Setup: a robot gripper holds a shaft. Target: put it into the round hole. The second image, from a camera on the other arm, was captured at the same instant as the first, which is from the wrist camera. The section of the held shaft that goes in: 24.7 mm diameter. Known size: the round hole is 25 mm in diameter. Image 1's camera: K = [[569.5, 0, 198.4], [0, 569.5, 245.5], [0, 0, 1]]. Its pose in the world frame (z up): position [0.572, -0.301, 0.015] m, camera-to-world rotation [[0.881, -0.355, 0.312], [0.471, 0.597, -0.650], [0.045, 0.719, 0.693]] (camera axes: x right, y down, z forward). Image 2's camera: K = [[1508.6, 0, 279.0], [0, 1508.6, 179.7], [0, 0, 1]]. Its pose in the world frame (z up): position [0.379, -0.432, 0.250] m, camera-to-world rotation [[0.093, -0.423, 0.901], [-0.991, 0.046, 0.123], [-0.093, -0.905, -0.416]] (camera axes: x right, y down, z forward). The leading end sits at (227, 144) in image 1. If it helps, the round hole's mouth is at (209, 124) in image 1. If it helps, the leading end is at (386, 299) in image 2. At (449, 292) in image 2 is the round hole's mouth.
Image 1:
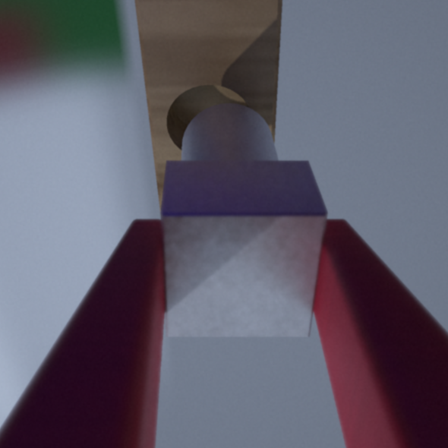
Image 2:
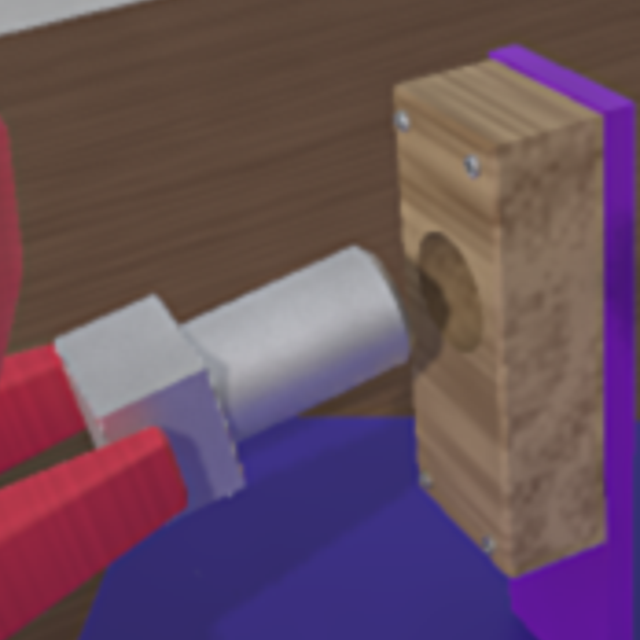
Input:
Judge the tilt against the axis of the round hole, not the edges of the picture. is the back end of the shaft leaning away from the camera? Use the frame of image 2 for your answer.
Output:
yes
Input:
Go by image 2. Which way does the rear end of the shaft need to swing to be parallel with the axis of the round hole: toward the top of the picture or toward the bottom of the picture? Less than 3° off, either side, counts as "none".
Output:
up
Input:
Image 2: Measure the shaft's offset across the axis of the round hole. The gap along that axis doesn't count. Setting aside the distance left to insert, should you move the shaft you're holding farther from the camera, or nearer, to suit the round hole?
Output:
Nearer
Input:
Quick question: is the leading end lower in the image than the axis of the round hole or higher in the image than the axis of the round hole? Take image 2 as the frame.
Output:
higher
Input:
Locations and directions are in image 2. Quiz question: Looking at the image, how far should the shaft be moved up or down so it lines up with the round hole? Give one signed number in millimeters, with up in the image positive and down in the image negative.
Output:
-2.3 mm
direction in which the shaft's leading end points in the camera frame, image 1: [0.00, -0.55, 0.83]
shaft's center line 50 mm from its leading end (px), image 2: (155, 409)
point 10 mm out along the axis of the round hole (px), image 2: (404, 306)
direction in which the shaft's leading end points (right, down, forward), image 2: [0.89, -0.39, 0.23]
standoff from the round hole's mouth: 11.2 mm
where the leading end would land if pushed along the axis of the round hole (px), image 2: (436, 284)
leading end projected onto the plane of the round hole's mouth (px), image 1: (227, 122)
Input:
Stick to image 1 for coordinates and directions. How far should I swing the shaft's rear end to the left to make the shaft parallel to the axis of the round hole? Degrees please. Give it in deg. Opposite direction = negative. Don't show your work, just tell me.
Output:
+2
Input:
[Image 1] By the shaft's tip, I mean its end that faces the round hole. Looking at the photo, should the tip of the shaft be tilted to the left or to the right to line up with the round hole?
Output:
To the right.
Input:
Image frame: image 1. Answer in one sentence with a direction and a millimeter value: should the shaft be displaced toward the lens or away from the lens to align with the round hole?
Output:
It should be displaced 0.7 mm away from the lens.
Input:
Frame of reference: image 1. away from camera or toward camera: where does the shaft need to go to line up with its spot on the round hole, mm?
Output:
away from camera, 0.7 mm
